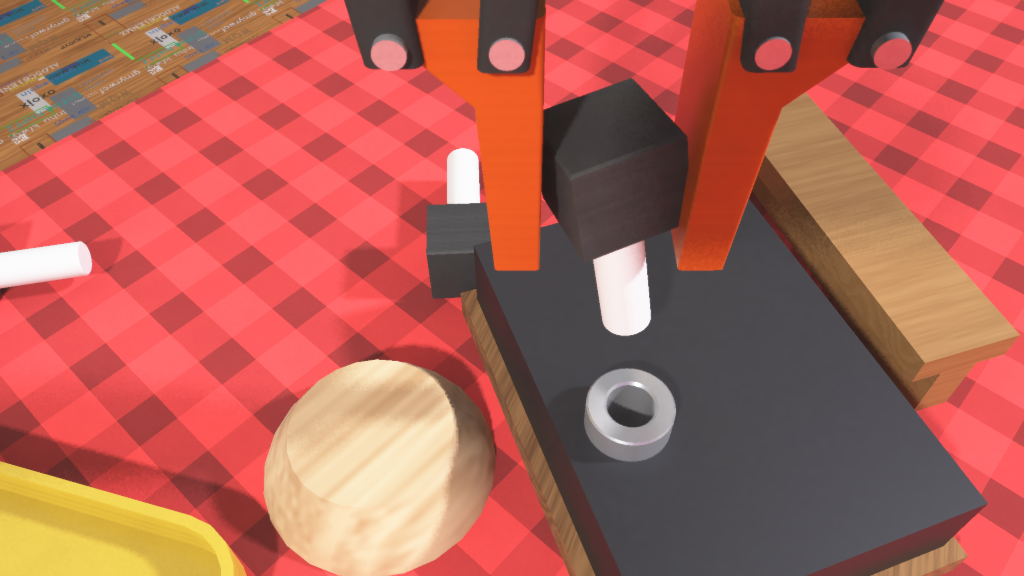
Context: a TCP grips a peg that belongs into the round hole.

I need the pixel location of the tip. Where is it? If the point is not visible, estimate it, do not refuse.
(626, 318)
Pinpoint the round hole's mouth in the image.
(631, 404)
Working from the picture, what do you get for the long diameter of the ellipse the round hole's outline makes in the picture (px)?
50 px
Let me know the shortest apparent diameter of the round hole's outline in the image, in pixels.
42 px
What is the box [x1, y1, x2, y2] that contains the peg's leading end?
[604, 302, 648, 335]
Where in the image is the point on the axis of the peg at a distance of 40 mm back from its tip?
(608, 164)
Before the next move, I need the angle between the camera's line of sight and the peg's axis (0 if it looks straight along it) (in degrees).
41°
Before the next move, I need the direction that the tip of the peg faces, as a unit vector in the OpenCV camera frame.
[0.18, 0.68, 0.71]
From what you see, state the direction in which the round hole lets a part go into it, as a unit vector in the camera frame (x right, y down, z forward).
[0.01, 0.64, 0.77]
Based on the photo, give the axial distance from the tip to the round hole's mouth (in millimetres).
11.4 mm
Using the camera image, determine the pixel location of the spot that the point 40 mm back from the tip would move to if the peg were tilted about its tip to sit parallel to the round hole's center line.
(650, 172)
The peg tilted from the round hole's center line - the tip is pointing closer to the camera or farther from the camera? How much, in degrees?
closer, 2°
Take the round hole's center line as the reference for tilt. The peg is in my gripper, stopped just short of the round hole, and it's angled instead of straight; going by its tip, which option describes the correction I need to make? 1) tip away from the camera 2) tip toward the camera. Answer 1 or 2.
1
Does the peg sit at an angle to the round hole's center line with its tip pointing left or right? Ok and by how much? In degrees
right, 11°
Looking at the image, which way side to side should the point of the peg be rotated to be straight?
Left
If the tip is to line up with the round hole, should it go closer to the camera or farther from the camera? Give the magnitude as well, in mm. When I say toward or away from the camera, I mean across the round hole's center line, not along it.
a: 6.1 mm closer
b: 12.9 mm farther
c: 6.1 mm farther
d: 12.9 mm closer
d
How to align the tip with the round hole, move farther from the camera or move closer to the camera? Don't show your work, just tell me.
closer
